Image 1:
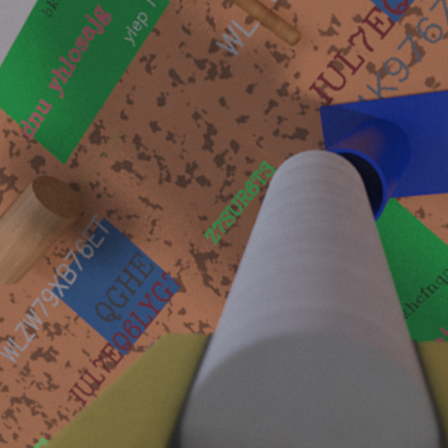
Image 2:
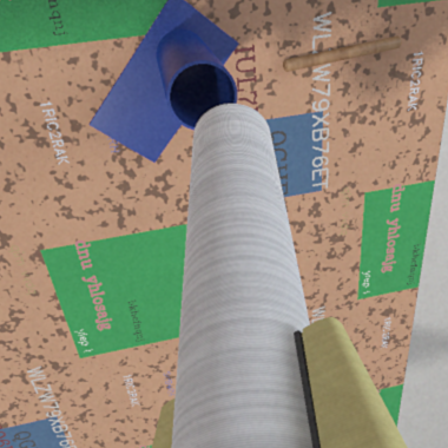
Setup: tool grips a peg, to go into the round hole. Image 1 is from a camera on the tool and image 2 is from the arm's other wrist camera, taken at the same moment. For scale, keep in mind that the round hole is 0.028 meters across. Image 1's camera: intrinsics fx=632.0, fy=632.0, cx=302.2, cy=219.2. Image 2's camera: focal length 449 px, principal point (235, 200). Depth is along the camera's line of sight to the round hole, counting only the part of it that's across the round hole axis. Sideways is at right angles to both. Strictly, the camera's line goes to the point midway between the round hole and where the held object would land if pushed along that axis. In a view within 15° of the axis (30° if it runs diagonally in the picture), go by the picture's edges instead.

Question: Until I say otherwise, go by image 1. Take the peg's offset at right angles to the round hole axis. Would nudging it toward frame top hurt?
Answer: Yes

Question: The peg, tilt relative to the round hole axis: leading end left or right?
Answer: left

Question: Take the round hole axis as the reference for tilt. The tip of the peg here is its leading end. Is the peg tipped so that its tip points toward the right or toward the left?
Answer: Its tip points toward the left.
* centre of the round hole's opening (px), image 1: (343, 192)
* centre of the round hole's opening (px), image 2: (202, 96)
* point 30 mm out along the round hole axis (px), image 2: (213, 119)
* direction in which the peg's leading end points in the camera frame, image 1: [0.03, -0.27, 0.96]
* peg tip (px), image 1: (316, 198)

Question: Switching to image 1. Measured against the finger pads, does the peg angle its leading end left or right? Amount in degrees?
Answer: 0°
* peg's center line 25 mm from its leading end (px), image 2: (234, 179)
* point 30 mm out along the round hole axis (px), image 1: (324, 213)
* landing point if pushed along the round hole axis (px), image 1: (342, 172)
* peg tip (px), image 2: (232, 139)
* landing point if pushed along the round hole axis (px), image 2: (214, 107)
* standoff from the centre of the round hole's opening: 39.4 mm

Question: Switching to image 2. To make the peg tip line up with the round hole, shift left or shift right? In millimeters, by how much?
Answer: left, 2.4 mm

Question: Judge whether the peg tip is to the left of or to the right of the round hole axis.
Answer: right
